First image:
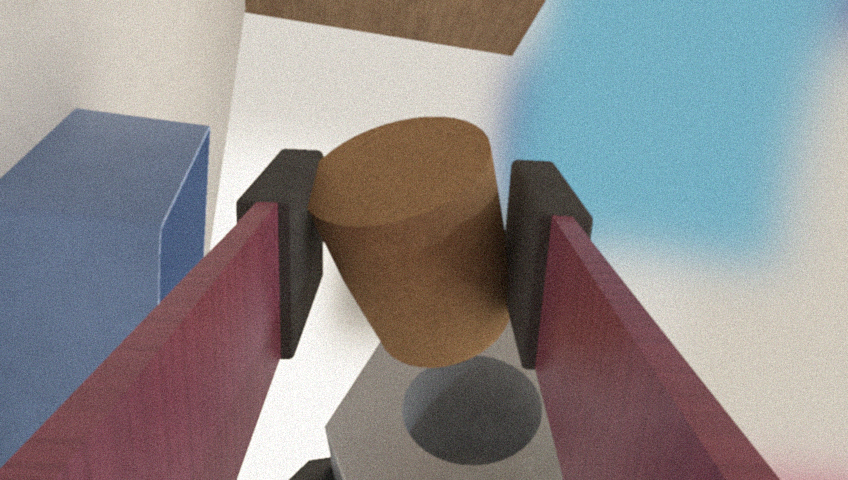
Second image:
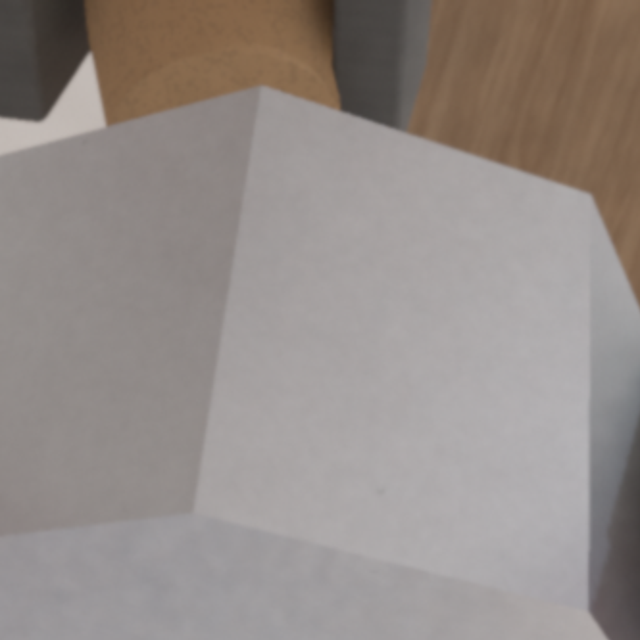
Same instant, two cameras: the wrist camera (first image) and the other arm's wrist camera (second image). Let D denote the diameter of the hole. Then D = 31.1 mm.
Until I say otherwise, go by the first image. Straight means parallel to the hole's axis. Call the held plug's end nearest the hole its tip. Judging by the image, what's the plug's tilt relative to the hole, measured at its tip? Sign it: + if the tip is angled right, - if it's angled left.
12°
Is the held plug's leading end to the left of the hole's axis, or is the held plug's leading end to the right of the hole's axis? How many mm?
Left, 5.2 mm
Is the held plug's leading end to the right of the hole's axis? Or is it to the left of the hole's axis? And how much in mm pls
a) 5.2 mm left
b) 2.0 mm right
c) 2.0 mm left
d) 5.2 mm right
a
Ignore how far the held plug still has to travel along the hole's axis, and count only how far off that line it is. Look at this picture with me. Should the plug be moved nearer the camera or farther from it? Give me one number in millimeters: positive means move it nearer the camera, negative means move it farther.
-2.4 mm
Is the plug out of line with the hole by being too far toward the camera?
Yes
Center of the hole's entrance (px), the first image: [471, 406]
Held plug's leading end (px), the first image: [444, 316]
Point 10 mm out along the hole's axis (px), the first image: [471, 375]
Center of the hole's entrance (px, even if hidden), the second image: [240, 368]
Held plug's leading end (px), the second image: [225, 137]
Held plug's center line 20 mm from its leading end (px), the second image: [214, 12]
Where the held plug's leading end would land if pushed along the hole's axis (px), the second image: [188, 352]
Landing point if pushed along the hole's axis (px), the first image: [448, 415]
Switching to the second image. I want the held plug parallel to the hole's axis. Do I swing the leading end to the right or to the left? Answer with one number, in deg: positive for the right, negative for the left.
-11
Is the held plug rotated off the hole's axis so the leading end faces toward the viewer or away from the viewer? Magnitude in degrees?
Toward, 2°
